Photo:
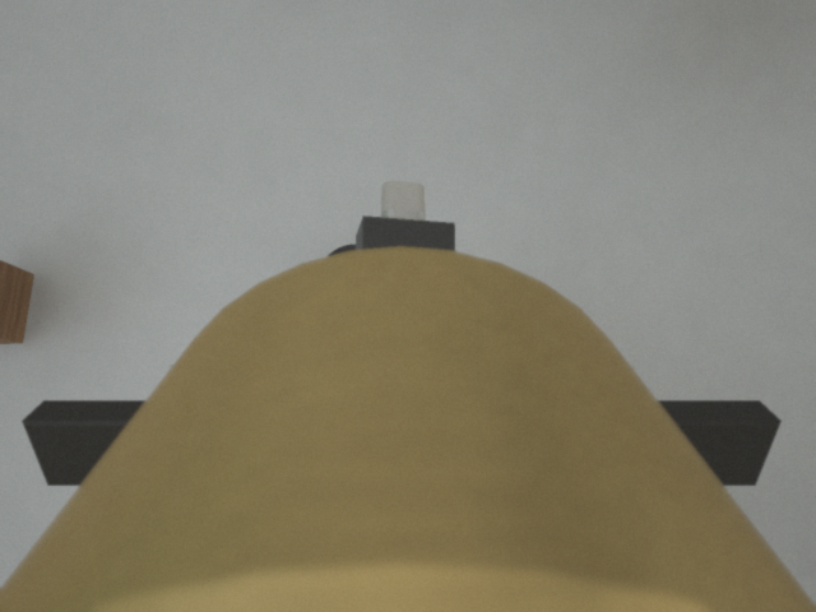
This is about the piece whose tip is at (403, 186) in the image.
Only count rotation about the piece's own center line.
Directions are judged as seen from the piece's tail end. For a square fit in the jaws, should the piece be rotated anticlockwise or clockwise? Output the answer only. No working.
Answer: Anticlockwise

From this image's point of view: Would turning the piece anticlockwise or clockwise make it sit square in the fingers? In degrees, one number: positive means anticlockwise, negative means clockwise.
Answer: 12

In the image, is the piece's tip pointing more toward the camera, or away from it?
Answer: Away
